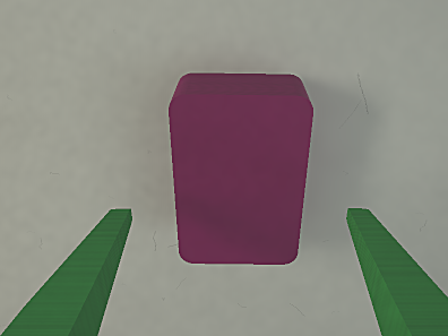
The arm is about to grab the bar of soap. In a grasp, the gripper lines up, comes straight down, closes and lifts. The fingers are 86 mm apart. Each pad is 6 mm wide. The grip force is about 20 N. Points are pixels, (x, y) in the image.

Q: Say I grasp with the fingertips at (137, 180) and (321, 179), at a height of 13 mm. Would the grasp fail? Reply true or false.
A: false
